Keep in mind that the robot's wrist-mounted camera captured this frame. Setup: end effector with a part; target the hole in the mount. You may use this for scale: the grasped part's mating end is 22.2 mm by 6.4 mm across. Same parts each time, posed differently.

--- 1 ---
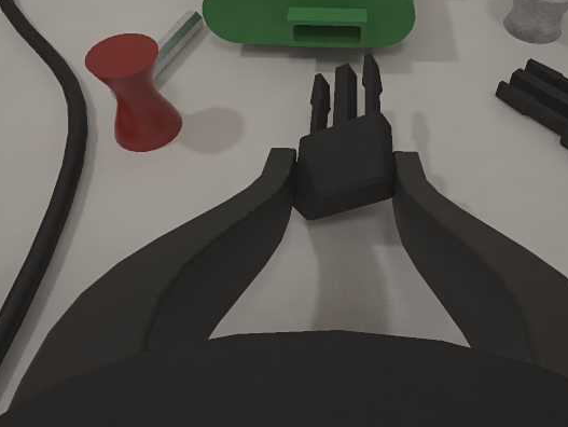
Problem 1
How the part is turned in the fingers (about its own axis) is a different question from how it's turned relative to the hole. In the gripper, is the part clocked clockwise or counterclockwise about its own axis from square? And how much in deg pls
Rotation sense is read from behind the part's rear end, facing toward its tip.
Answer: Counterclockwise, 29 deg

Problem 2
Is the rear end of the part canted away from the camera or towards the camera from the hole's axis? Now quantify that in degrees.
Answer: 0 deg

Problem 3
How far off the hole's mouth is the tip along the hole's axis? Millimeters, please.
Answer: 19.0 mm

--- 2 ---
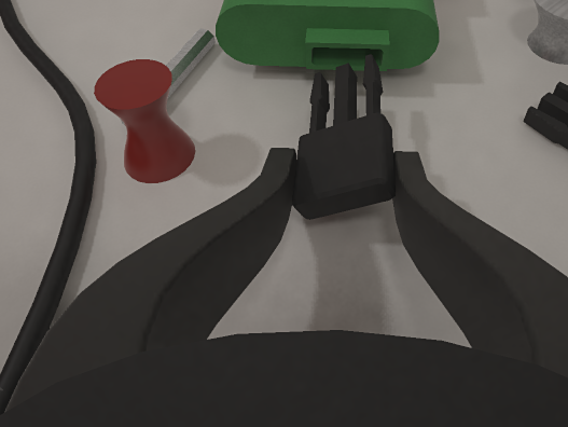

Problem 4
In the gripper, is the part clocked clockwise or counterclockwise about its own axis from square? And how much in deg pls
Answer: Counterclockwise, 26 deg

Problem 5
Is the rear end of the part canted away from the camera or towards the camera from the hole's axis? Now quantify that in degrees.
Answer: 0 deg

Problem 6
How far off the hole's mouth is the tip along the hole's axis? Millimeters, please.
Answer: 6.9 mm
